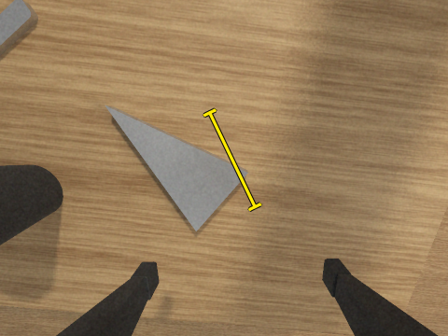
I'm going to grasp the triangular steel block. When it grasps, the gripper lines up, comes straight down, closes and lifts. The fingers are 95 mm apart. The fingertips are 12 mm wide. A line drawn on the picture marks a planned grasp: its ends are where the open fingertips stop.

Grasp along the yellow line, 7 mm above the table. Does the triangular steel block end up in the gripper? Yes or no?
No
